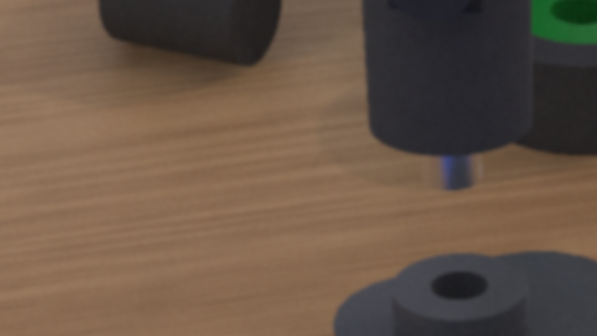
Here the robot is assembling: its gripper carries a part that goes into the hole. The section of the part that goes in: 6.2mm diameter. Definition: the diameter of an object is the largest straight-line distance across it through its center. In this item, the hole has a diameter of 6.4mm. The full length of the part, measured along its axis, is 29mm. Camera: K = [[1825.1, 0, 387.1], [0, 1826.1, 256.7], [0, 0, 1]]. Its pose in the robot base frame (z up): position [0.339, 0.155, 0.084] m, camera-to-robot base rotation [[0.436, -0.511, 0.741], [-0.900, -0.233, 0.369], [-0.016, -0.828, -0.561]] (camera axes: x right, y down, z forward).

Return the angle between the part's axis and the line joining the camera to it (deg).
64°
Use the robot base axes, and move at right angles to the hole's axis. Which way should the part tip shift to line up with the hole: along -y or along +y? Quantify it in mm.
0 mm
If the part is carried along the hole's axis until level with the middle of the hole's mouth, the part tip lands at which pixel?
(456, 289)
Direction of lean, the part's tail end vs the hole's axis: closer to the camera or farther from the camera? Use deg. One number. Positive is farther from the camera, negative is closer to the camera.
0
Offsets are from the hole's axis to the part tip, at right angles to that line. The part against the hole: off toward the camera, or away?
toward the camera
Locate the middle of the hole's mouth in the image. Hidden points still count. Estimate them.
(459, 285)
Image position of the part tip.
(452, 178)
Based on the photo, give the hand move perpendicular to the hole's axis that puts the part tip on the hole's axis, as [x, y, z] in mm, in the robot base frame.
[0.9, 0.0, -0.1]
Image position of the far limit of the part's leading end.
(452, 165)
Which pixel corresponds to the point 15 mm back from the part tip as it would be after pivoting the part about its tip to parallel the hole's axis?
(448, 46)
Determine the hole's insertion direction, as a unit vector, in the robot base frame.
[-0.07, -0.07, -0.99]
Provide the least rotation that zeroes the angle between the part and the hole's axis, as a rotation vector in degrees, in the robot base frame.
[0, 0, 0]
